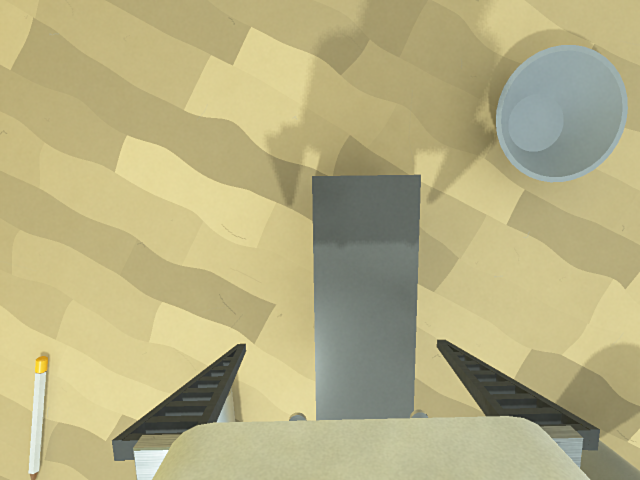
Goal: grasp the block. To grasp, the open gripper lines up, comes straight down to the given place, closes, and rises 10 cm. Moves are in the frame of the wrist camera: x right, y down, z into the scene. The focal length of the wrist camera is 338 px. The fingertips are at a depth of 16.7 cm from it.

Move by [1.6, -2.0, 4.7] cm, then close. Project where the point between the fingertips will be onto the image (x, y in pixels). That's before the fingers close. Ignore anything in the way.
[361, 289]

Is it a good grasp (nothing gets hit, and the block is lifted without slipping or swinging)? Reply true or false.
true

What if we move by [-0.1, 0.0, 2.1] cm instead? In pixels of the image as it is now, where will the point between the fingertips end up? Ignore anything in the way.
[337, 333]

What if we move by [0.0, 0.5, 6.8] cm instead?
[335, 321]
